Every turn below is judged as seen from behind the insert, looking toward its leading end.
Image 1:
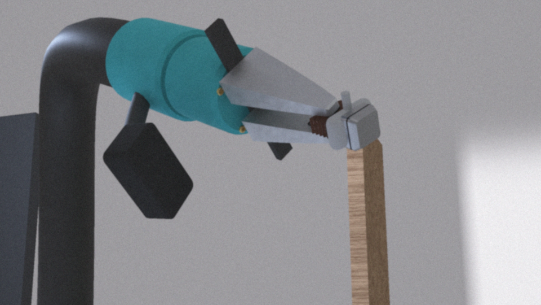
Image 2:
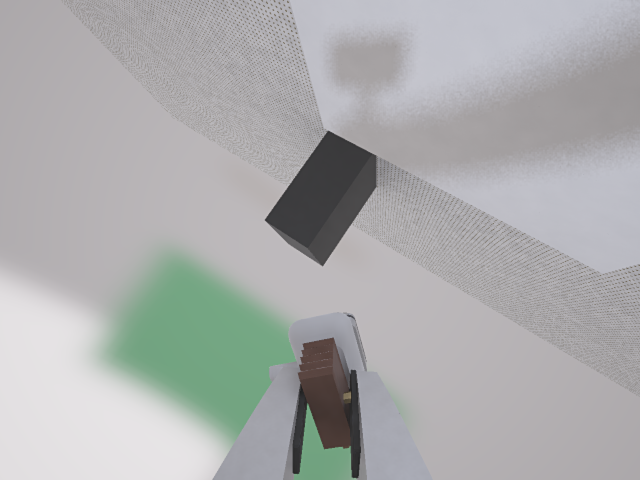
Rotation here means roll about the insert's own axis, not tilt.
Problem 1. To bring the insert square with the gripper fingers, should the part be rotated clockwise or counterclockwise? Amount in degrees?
16.5° clockwise

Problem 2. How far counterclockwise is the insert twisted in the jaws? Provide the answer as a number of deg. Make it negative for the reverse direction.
+16.5

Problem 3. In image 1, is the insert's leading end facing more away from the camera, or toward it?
toward
